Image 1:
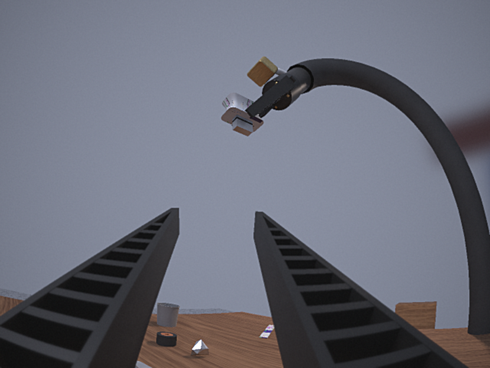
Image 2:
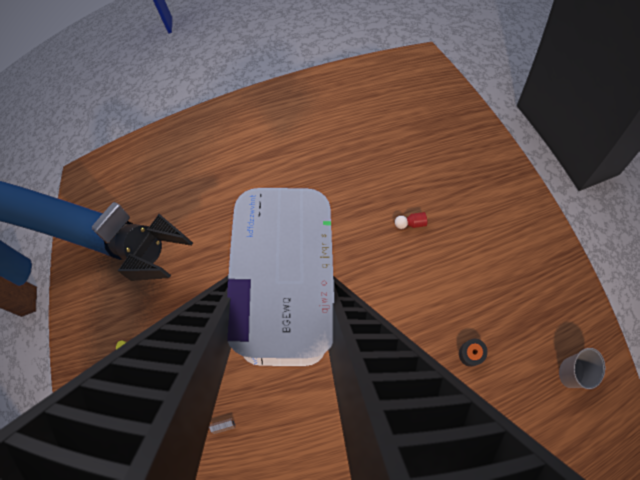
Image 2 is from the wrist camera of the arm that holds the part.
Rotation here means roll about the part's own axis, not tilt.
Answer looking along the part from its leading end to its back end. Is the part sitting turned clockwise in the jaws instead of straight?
Yes

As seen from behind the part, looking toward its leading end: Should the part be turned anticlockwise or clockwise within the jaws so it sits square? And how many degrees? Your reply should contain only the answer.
Clockwise, 2 degrees

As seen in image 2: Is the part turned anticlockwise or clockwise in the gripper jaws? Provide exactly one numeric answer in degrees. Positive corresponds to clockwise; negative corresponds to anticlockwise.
-2

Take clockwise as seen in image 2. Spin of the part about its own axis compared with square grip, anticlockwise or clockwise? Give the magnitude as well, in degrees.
Anticlockwise, 2 degrees

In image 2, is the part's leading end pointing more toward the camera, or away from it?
Away
